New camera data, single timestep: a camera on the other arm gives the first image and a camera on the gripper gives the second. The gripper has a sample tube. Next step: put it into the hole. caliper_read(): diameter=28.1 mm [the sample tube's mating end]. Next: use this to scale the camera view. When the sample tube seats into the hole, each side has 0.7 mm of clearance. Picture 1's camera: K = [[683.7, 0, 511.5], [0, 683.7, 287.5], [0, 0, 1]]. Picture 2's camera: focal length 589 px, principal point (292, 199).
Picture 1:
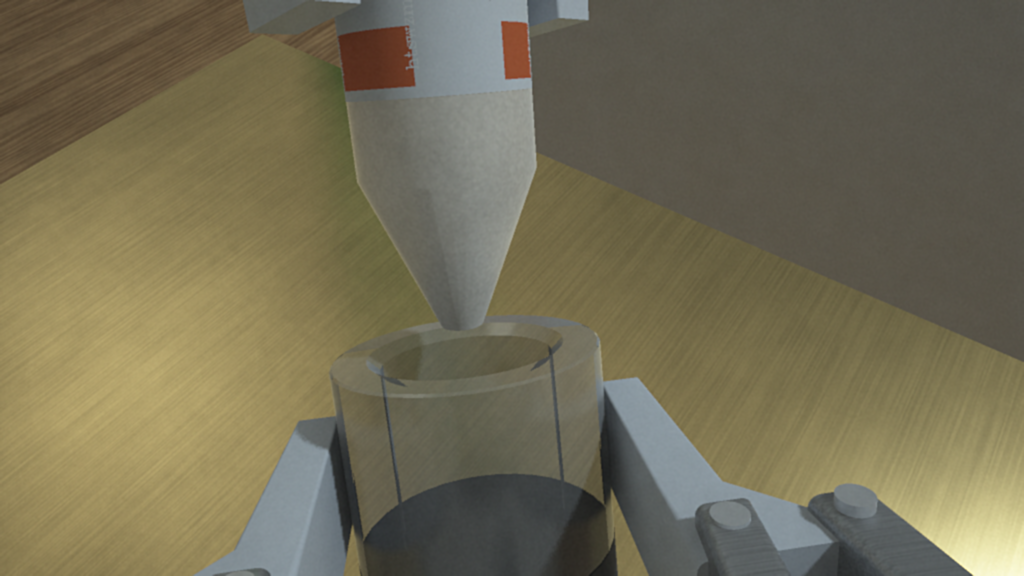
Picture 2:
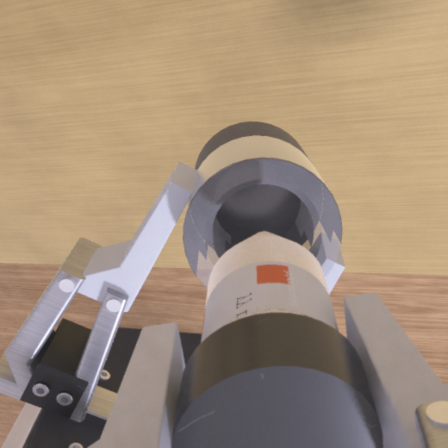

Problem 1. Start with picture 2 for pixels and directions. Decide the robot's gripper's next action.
Tilt the sample tube's tail end 3° right and 5° towards the camera, pivoting on its tip. Then guide it straight in.

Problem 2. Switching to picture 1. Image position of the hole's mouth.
(465, 347)

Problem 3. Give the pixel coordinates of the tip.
(462, 323)

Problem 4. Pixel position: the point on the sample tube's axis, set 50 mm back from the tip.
(430, 3)

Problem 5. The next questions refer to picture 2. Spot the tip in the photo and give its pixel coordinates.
(264, 242)

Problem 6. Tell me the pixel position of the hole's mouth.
(263, 236)

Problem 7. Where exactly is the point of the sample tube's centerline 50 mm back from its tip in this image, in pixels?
(271, 354)

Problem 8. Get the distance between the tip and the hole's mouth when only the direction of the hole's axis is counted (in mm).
4.4 mm

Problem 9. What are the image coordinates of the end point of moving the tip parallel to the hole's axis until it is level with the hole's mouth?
(263, 237)

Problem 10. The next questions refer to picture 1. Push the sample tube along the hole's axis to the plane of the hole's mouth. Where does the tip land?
(465, 348)

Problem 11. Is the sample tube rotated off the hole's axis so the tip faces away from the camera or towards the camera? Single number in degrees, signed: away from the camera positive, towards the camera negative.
6
